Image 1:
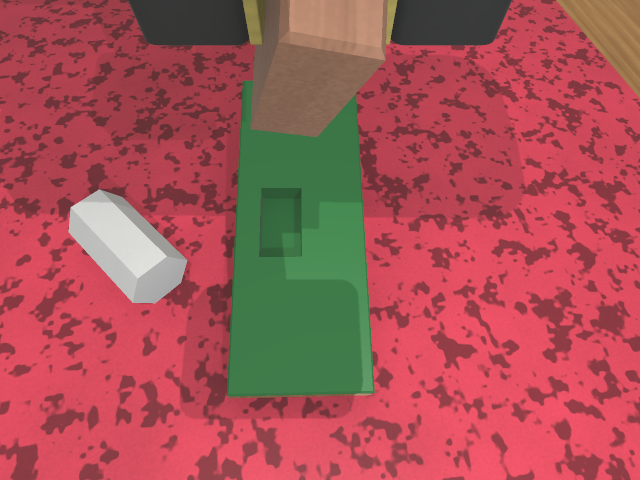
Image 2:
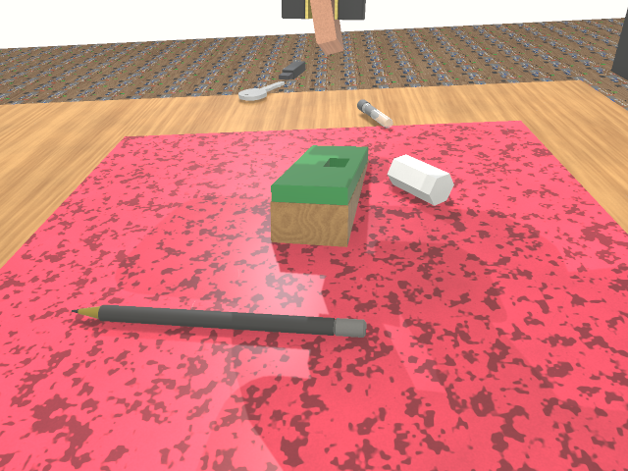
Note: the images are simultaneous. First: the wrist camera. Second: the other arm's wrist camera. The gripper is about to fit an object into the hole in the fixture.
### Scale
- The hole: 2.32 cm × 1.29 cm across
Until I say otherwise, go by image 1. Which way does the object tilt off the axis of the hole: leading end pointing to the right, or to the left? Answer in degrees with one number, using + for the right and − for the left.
-10
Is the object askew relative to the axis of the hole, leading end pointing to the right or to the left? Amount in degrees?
left, 10°
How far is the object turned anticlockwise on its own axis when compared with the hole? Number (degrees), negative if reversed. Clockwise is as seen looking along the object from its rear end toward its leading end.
-1
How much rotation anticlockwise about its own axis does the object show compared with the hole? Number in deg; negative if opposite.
-1
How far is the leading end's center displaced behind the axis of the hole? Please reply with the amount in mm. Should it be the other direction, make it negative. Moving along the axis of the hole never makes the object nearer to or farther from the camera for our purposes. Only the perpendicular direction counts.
-0.4
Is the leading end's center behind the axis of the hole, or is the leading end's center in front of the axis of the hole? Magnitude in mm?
in front, 0.4 mm
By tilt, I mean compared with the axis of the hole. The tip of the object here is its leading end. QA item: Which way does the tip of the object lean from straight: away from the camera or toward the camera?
The tip leans 19° away from the camera.
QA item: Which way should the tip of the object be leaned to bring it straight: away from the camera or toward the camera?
The tip should be leaned 19° toward the camera.
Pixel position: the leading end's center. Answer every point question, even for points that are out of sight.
[286, 71]
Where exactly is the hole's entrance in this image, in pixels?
[280, 221]
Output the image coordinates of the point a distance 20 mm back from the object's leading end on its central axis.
[314, 4]
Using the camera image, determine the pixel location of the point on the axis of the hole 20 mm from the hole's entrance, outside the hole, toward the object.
[277, 191]
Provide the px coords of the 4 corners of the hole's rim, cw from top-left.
[261, 187], [301, 187], [302, 256], [259, 257]
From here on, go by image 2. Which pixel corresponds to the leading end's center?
[330, 47]
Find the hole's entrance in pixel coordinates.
[336, 162]
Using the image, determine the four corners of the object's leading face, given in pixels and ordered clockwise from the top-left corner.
[318, 44], [335, 40], [342, 51], [326, 55]
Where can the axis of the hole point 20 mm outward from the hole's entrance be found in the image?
[337, 129]
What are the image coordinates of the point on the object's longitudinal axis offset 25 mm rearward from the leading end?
[324, 3]
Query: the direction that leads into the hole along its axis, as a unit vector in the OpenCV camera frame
[0.01, 0.93, 0.36]
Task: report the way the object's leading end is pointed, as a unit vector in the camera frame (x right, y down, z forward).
[0.15, 0.99, 0.02]
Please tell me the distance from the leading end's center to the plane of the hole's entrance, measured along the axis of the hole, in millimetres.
65.0 mm
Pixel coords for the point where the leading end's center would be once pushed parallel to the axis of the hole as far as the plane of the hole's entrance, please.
[331, 162]
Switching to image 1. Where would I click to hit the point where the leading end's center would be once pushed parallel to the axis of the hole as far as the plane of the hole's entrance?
[292, 221]
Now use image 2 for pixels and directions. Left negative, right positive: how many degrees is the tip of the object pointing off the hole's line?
9°
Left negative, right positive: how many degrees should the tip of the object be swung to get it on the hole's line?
-9°
